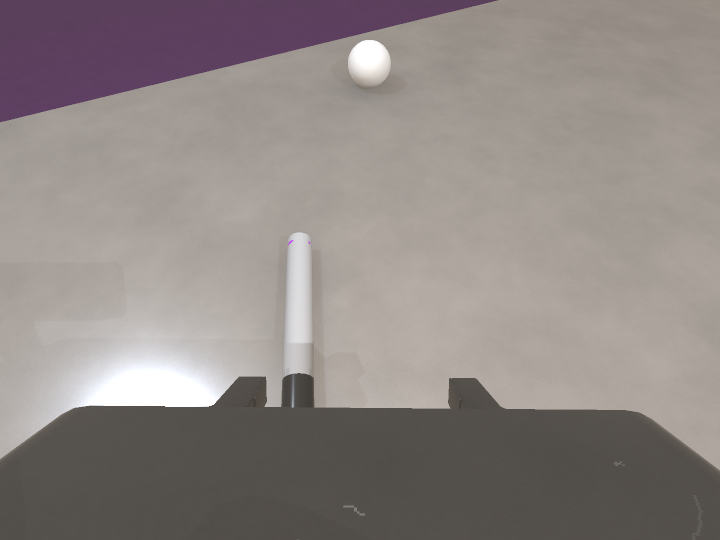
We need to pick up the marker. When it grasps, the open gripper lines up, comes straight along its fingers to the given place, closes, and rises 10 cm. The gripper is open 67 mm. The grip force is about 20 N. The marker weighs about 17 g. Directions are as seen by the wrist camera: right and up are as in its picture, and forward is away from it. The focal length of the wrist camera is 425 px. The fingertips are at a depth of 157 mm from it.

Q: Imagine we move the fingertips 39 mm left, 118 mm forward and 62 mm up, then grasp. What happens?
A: It's held firmly, and lifts cleanly.

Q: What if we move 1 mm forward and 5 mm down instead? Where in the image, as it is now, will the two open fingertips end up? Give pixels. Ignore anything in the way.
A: [267, 402] and [447, 404]

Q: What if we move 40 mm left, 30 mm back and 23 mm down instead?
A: [108, 494] and [334, 496]
